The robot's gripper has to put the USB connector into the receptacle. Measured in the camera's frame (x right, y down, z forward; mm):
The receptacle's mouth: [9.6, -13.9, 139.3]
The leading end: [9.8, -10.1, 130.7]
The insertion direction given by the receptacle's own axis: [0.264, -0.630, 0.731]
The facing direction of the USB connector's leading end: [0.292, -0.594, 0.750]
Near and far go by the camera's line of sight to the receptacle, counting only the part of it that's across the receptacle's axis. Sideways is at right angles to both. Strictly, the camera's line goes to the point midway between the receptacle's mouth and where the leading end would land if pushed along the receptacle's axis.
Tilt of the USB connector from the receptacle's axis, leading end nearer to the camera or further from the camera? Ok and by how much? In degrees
further, 2°
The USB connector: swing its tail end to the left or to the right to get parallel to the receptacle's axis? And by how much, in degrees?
right, 2°
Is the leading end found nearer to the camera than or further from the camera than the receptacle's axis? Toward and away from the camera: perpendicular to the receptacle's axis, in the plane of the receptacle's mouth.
nearer
